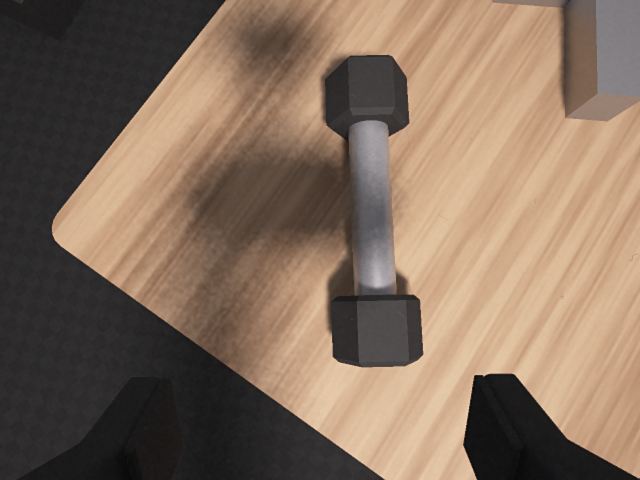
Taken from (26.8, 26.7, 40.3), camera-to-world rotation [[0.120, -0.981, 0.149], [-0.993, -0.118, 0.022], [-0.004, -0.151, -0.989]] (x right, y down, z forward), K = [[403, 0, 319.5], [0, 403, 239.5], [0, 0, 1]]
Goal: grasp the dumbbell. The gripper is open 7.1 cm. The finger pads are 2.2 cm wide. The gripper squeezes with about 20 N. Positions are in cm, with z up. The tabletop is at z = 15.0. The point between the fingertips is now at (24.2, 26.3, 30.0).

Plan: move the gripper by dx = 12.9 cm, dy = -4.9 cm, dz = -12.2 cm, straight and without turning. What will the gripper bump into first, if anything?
The dumbbell

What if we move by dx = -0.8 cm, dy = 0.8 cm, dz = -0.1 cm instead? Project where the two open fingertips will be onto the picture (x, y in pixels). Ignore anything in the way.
(139, 442) and (429, 440)

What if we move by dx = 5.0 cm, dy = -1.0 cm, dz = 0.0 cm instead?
(246, 219) and (516, 216)
